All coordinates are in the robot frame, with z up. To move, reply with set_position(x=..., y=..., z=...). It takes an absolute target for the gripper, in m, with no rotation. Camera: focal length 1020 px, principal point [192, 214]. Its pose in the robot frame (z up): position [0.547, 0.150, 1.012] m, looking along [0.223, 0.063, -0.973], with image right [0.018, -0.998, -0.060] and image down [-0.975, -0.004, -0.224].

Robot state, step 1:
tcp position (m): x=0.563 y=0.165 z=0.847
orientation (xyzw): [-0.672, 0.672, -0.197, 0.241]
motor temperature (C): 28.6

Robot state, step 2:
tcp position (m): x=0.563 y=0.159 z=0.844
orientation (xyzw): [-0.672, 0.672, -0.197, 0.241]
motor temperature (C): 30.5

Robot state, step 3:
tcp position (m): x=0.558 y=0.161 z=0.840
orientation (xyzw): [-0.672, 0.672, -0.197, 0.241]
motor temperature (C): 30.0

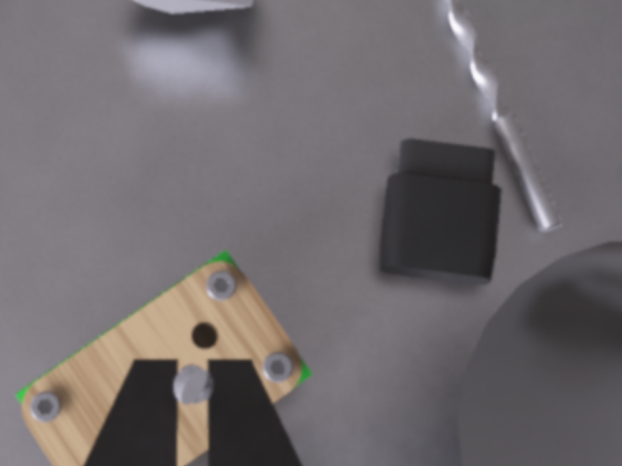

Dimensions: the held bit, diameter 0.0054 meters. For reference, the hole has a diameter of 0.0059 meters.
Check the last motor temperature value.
30.0 C

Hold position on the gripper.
set_position(x=0.558, y=0.161, z=0.840)
